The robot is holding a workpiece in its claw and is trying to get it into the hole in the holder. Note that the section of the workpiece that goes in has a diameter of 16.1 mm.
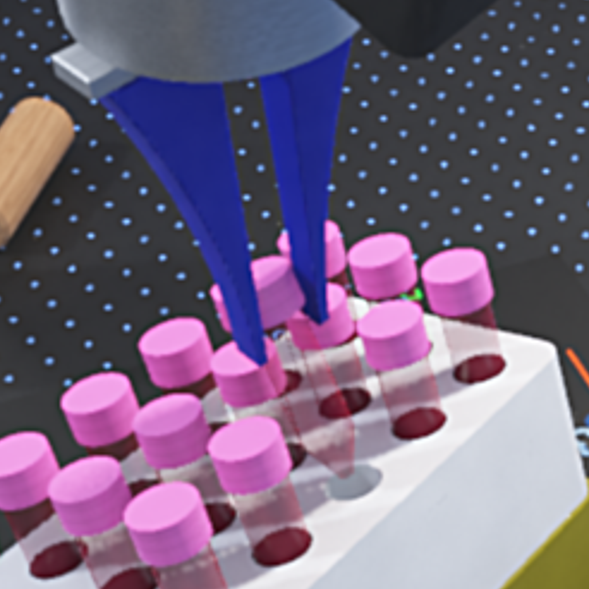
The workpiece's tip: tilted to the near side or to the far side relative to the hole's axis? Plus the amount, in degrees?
5° to the near side

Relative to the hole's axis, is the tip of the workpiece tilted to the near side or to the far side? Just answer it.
near side

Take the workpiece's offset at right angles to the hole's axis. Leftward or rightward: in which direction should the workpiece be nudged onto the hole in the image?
Rightward

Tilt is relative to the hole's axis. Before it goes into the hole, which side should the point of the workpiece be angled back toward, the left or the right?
It should be angled back toward the left.

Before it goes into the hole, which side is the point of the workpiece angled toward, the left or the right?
It's angled toward the right.
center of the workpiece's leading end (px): (346, 475)
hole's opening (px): (353, 482)
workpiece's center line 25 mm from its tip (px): (314, 405)
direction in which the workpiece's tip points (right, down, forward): [0.29, 0.84, 0.45]
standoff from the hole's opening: 4 mm
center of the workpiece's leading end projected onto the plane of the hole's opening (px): (349, 485)
